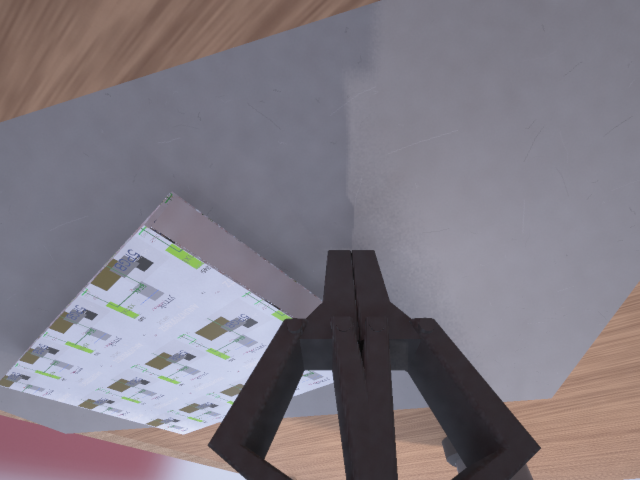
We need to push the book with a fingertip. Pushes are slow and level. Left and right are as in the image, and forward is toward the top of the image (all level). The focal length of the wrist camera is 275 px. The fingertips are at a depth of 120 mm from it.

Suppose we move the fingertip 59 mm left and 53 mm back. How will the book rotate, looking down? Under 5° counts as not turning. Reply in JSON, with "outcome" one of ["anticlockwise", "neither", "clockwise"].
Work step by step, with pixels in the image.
The push goes from (349, 268) to (237, 332).
In the image, it goes mostly left.
The center of mass is at (179, 359). Projected to the push's height, it's at (178, 363).
The push's line passes through the center of mass.
Pushing left, through the center of mass, slides it with almost no turn.
Answer: {"outcome": "neither"}
